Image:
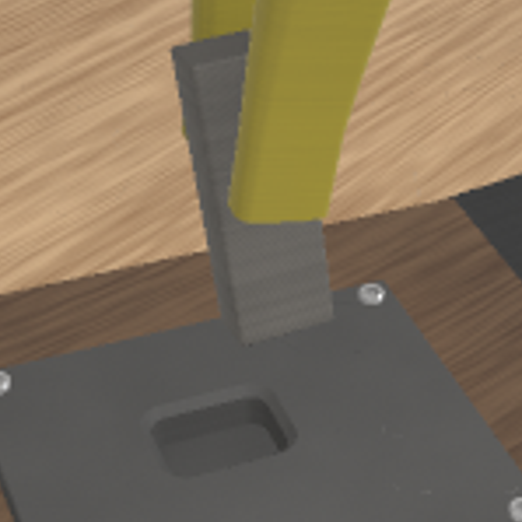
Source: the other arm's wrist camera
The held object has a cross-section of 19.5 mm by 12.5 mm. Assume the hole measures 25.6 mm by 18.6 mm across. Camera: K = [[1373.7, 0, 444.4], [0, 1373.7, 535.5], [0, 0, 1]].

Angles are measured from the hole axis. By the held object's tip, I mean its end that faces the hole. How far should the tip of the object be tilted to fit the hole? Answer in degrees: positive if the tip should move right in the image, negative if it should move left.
-7°
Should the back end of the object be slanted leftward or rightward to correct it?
It should be slanted rightward.
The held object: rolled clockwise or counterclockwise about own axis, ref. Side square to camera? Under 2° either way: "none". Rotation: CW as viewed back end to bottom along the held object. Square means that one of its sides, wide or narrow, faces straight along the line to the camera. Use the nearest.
counterclockwise
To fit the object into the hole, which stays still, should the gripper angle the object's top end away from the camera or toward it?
Angle the top end 9 degrees toward the camera.
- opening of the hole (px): (219,429)
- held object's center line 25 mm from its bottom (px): (258,201)
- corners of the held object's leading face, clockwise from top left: (223,320), (310,295), (332,320), (243,346)
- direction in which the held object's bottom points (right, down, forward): [0.06, 0.77, 0.63]
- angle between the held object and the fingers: 17°
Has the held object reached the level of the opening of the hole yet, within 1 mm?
no
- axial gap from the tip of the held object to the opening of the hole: 26.8 mm
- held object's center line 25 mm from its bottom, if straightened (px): (276,212)
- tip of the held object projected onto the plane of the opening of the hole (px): (278,420)
